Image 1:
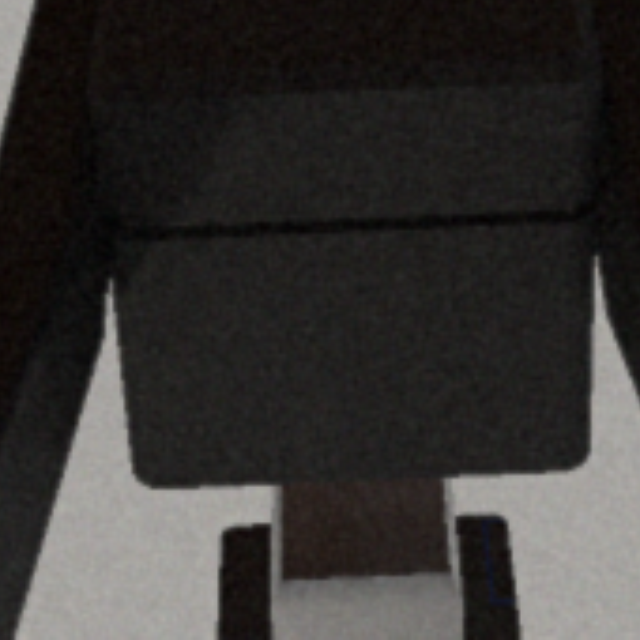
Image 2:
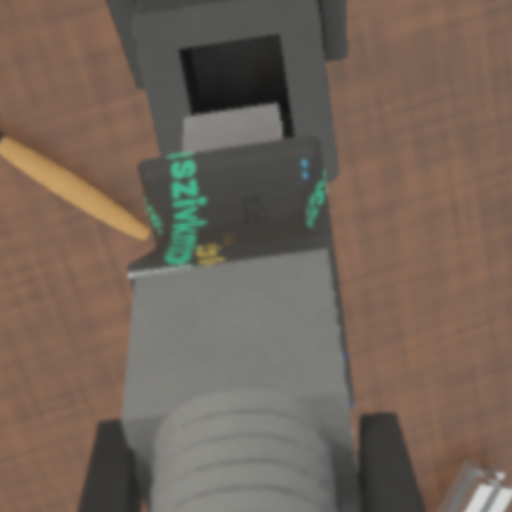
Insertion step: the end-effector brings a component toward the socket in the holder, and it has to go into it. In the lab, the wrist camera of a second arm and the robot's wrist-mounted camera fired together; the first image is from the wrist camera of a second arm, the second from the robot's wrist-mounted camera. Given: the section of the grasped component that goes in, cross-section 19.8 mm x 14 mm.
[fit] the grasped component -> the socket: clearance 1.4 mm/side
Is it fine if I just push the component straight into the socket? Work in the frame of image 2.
Yes. It's lined up and straight, so guide it straight in.
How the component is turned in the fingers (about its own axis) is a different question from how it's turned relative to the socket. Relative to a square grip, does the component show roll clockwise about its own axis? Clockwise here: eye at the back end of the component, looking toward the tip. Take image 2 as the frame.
No
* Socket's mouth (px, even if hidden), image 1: (353, 287)
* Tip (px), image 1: (361, 479)
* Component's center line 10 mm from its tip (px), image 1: (365, 570)
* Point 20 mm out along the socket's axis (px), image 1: (362, 485)
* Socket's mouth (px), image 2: (239, 103)
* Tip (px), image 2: (240, 161)
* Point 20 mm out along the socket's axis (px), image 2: (240, 162)
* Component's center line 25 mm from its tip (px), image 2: (243, 251)
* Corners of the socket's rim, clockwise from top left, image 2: (177, 48), (280, 33), (297, 154), (201, 168)
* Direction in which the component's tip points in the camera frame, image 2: [-0.01, -0.58, 0.82]
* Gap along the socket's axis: 19.5 mm
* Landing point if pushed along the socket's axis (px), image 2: (239, 103)
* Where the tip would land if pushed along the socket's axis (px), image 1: (353, 287)
